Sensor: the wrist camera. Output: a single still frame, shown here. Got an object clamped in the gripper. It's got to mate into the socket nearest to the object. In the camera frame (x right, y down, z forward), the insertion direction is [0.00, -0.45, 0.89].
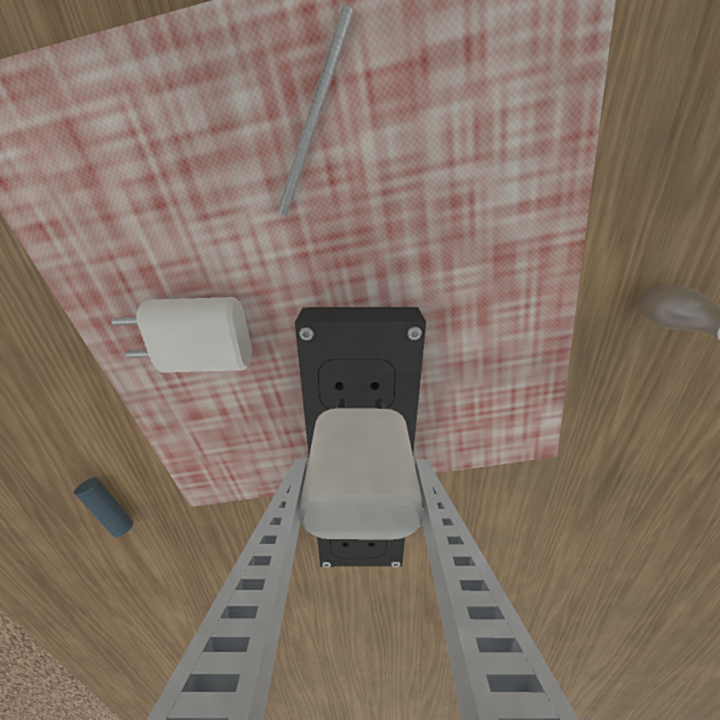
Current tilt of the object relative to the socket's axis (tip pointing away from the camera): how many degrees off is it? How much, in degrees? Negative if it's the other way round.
0
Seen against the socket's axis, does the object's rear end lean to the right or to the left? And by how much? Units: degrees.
0 degrees
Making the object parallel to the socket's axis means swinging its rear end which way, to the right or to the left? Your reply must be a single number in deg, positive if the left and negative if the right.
0
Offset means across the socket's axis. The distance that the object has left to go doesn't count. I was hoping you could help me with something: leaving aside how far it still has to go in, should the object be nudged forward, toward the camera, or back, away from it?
forward
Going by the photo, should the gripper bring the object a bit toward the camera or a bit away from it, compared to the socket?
A bit toward the camera, 2 mm.
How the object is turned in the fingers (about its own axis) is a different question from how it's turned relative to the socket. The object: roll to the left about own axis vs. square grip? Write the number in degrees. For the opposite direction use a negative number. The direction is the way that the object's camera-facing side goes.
0
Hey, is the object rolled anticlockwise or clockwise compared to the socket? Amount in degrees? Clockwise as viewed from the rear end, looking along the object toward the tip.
clockwise, 1 degree
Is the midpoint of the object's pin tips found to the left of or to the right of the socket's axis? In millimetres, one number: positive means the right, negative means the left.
2
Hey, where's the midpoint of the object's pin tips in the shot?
(360, 401)
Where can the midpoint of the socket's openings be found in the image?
(356, 386)
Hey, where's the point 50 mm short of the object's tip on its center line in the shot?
(361, 481)
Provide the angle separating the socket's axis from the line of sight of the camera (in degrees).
32 degrees
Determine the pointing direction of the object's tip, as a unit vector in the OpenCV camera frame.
[0.00, -0.45, 0.89]
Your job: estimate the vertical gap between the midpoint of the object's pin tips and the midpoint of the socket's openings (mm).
12 mm
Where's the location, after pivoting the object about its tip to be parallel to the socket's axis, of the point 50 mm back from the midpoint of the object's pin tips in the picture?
(361, 481)
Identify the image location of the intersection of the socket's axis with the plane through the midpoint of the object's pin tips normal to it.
(356, 398)
